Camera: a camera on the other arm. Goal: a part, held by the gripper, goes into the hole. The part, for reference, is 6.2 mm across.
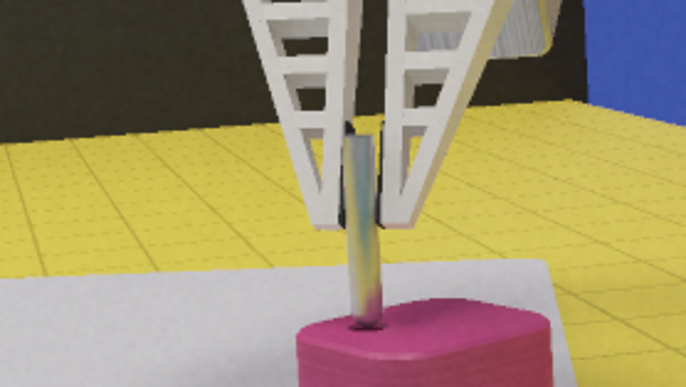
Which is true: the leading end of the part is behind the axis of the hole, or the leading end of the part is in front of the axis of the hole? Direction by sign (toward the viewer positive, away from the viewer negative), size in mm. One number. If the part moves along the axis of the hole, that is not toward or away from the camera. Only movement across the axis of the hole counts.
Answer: -0.1
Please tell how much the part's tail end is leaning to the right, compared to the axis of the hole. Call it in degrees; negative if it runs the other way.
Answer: 0
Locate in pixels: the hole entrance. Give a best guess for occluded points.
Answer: x=367, y=327
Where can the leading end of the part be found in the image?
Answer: x=367, y=326
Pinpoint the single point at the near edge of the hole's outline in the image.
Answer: x=367, y=331
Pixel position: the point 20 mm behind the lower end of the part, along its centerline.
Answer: x=361, y=220
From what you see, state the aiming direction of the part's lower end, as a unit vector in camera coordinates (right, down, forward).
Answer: [0.06, 1.00, 0.07]
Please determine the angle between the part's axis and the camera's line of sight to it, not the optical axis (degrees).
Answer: 77
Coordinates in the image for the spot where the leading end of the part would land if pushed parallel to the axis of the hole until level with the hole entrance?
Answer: x=367, y=327
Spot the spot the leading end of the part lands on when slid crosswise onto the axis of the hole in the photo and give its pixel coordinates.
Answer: x=367, y=326
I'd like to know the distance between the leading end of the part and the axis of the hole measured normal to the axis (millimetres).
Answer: 0.1
